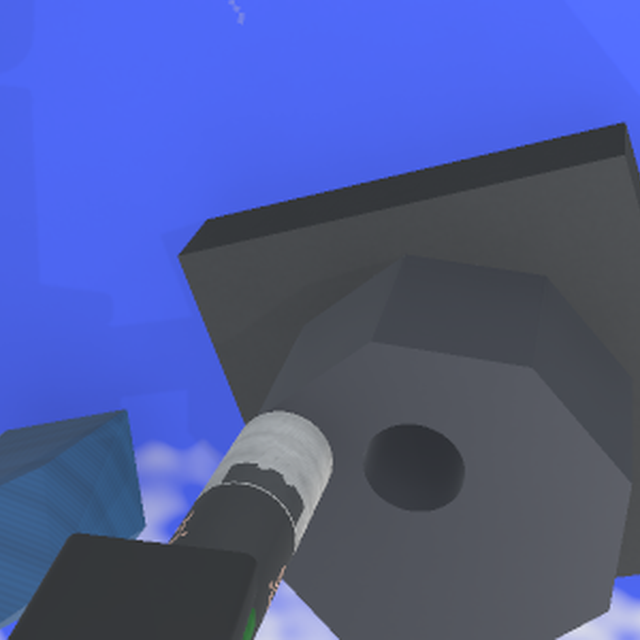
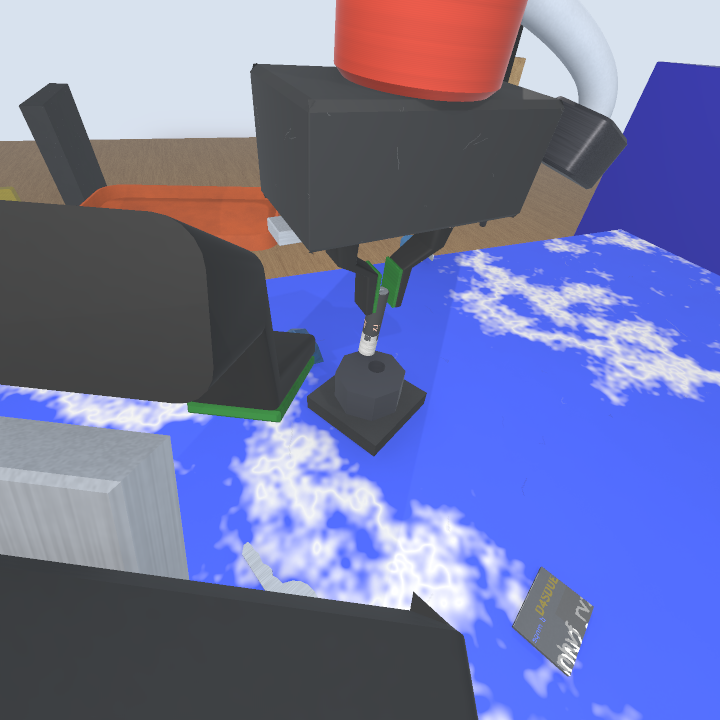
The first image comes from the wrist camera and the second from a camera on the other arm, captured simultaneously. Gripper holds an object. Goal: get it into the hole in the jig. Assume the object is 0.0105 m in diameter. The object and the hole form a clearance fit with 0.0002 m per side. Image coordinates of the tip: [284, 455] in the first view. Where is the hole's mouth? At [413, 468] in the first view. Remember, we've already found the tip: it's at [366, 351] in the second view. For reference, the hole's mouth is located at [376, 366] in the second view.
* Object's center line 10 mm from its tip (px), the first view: [257, 505]
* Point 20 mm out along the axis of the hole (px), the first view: [376, 600]
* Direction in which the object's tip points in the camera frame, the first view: [0.16, -0.22, 0.96]
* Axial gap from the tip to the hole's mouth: 1.7 mm
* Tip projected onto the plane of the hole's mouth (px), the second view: [366, 353]
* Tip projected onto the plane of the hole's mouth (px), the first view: [289, 446]

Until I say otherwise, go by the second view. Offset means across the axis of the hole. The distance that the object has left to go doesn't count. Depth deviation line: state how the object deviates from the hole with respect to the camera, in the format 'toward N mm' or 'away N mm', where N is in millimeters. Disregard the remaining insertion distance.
away 11.3 mm

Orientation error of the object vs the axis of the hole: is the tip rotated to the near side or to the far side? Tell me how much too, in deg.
4° to the near side

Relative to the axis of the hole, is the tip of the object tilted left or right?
Left

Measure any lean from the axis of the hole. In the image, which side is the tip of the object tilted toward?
Left

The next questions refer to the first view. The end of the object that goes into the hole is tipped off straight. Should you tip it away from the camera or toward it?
toward

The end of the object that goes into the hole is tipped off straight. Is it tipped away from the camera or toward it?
away
